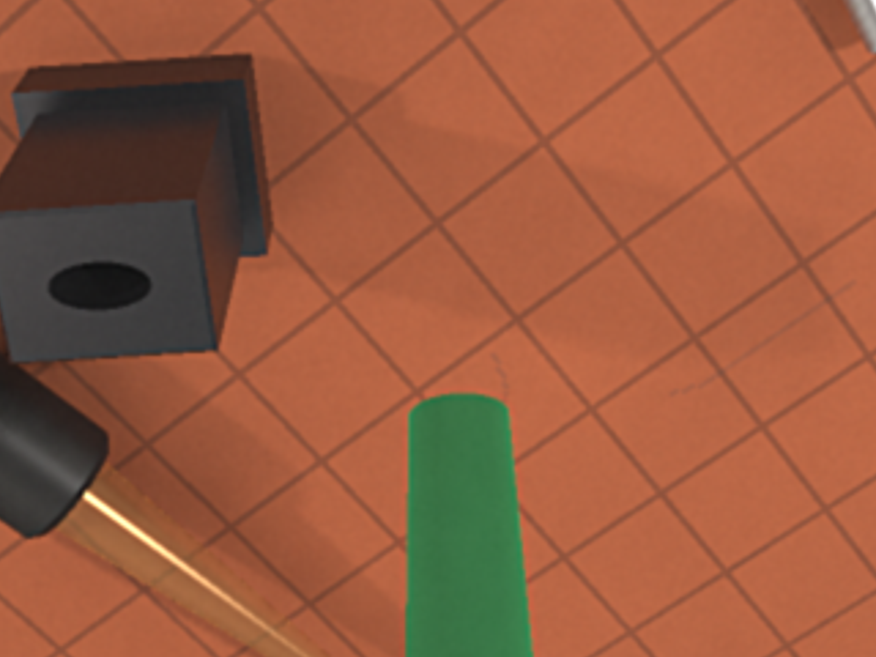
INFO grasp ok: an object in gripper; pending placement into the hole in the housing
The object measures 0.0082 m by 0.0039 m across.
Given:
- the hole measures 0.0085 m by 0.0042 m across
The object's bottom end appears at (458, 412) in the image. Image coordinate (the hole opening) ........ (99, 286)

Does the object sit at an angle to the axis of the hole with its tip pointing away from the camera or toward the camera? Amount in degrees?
0°
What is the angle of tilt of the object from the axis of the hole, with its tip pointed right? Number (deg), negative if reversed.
0
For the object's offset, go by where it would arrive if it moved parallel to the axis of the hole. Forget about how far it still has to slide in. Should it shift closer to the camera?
Yes
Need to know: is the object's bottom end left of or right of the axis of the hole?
right
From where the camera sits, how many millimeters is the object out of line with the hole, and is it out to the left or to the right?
30.2 mm, to the right
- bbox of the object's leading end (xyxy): [408, 390, 508, 434]
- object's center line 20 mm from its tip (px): (464, 542)
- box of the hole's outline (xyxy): [47, 261, 151, 310]
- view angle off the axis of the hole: 25°
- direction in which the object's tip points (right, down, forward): [-0.03, -0.55, 0.83]
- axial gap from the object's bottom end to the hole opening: 6.6 mm
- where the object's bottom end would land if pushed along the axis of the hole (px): (456, 377)
